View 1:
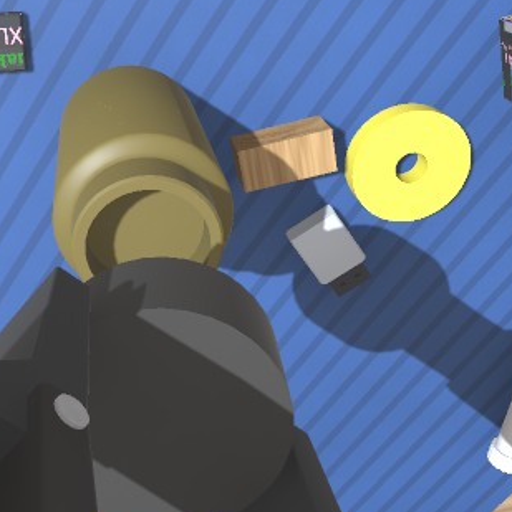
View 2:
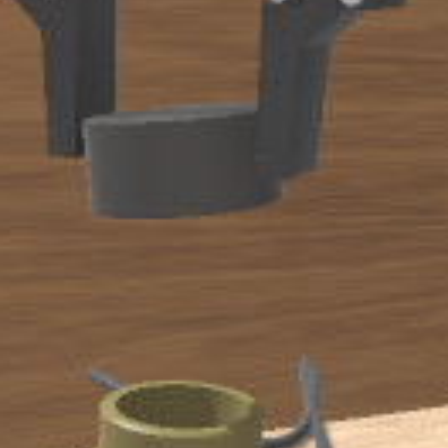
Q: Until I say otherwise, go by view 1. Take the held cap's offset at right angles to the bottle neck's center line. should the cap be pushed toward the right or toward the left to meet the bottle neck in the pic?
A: toward the right
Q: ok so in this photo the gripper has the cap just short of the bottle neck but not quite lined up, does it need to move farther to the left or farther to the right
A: farther to the right
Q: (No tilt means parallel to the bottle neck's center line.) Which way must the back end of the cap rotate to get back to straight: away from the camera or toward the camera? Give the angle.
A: Away from the camera, 5°
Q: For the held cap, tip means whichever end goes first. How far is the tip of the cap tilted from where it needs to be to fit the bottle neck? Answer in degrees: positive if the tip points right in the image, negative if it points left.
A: +5°
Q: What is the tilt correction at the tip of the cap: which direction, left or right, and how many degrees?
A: Left, 5°
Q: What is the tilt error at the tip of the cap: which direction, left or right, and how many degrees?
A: Right, 5°
